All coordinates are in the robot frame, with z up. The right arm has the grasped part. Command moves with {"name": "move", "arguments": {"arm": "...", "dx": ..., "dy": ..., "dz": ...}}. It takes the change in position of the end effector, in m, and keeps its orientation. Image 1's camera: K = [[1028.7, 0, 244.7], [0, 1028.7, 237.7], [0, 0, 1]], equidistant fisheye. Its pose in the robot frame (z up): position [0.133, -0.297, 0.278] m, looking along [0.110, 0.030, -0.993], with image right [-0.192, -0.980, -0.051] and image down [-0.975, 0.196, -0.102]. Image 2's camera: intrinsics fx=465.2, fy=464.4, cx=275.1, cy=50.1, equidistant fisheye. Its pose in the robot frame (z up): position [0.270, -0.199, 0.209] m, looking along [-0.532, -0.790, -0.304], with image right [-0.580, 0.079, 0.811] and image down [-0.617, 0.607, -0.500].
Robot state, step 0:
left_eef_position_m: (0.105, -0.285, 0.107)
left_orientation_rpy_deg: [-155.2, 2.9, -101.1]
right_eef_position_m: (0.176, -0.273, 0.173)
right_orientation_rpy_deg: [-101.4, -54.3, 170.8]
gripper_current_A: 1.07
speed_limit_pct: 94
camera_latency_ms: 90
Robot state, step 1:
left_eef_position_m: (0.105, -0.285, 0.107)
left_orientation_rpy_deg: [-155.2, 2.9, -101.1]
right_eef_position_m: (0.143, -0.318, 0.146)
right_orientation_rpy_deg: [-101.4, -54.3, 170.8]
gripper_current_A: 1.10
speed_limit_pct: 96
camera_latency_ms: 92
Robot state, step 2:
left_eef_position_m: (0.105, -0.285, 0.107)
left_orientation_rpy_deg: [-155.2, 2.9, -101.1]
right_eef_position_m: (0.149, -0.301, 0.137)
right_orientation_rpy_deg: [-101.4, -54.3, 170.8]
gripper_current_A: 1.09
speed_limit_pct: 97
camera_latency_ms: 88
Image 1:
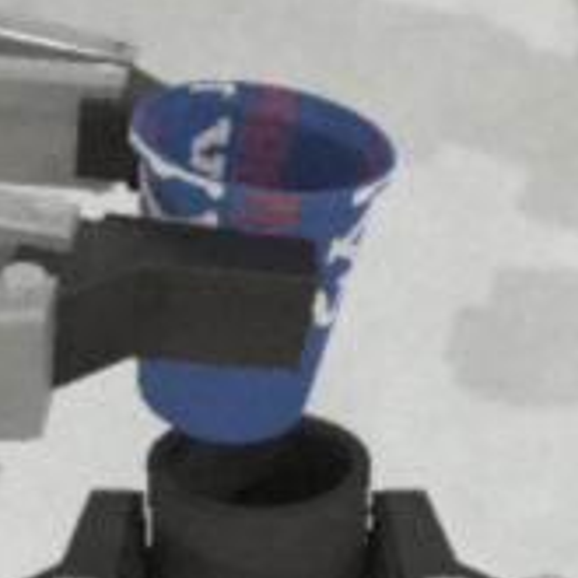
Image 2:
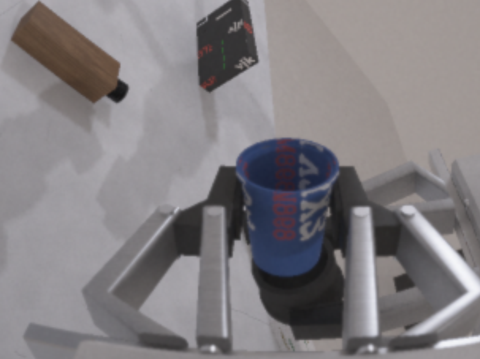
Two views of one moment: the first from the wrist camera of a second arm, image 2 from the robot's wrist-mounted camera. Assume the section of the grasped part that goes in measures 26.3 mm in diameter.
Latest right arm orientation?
[-101.4, -54.3, 170.8]
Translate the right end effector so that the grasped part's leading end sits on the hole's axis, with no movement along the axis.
{"name": "move", "arguments": {"arm": "right", "dx": -0.001, "dy": -0.005, "dz": 0.000}}
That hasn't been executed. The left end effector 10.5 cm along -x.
{"name": "move", "arguments": {"arm": "left", "dx": -0.105, "dy": 0.000, "dz": 0.000}}
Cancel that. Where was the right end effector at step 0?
(0.176, -0.273, 0.173)
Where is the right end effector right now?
(0.149, -0.301, 0.137)
